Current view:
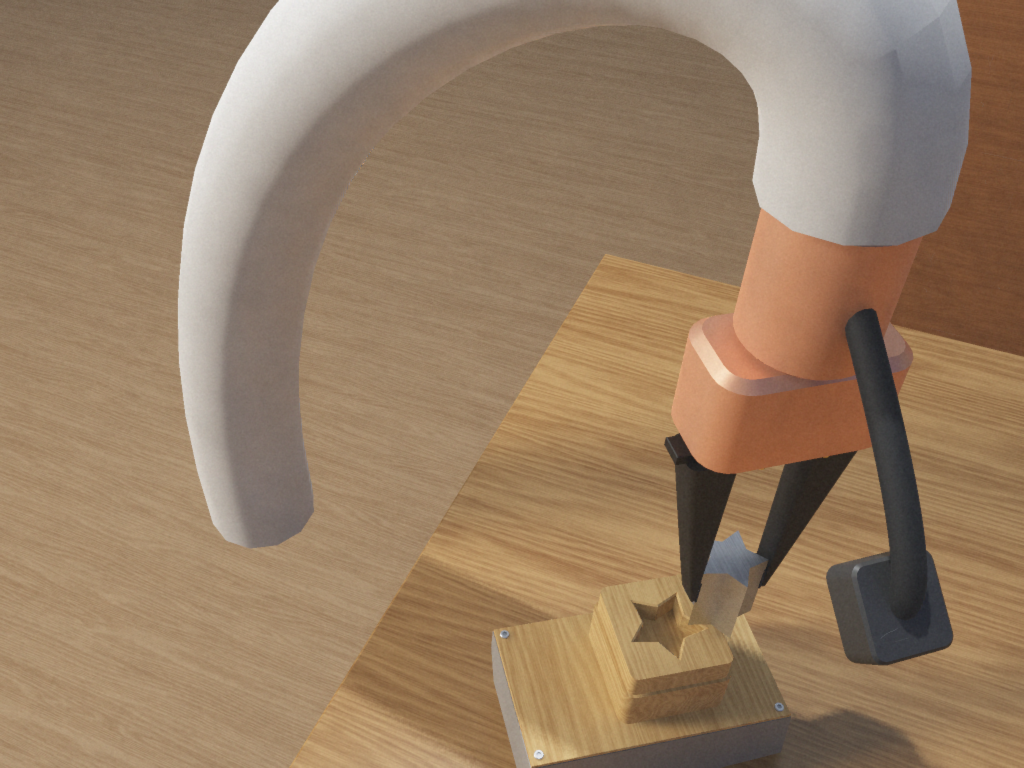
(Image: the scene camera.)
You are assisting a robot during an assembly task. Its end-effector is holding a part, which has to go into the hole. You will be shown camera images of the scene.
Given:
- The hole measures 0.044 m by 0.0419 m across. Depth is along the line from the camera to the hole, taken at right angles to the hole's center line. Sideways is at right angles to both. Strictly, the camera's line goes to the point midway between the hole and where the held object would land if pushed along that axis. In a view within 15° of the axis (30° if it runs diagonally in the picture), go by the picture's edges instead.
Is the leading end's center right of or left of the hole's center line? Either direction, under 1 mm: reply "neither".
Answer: Right
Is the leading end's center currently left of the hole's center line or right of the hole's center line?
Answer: Right
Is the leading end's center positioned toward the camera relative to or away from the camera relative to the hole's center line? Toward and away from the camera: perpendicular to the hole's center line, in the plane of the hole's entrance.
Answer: Away
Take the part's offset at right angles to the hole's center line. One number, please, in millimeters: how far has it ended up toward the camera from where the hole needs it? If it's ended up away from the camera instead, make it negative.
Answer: -14.3 mm
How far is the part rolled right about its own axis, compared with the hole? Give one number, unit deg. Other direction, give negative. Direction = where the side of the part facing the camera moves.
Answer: 3
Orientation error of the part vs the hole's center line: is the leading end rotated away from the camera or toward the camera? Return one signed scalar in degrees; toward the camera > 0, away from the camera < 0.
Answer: 0
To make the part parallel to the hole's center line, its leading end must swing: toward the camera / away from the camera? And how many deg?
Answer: 0°
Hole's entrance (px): (665, 624)
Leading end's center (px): (714, 608)
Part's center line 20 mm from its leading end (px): (721, 587)
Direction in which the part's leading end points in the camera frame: [-0.06, 0.73, 0.68]
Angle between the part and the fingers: 0°
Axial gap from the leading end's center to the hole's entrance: 9.7 mm
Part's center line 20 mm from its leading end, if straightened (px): (721, 587)
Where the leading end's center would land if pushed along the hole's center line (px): (711, 618)
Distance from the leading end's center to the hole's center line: 28.1 mm
